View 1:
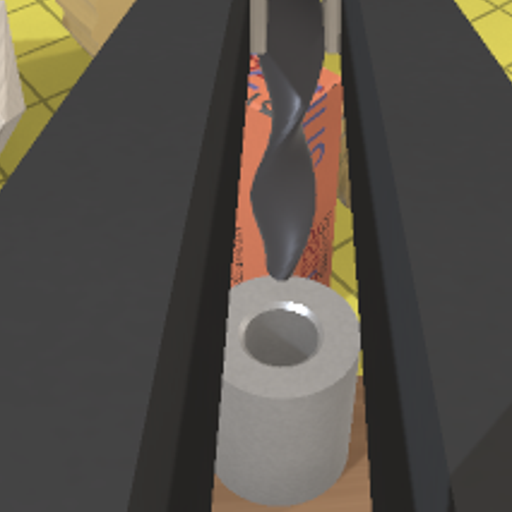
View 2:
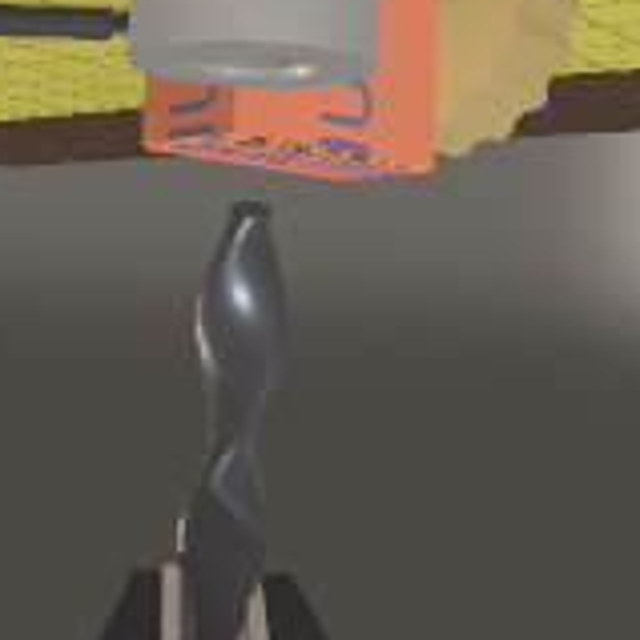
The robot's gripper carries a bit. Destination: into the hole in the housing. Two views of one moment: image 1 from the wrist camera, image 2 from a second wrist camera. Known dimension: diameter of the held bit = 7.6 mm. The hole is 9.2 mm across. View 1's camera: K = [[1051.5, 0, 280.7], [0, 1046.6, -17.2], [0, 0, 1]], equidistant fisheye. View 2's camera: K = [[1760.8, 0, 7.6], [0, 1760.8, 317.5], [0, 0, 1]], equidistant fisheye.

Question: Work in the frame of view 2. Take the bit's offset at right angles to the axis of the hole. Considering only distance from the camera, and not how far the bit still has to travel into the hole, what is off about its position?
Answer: It is too far from the camera
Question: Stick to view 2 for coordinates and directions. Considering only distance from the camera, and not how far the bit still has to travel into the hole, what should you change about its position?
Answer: Move it closer to the camera
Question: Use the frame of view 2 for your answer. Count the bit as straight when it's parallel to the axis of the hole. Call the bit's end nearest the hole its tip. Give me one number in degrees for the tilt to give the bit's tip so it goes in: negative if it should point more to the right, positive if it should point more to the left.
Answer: +2.0°
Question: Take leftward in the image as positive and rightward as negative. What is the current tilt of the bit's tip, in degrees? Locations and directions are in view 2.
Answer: -2.0°
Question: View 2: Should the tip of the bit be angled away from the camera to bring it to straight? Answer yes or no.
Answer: yes
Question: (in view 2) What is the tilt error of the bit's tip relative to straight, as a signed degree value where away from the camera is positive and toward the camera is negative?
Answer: -16.7°
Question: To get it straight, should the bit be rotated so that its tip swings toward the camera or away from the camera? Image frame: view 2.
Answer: Away from the camera
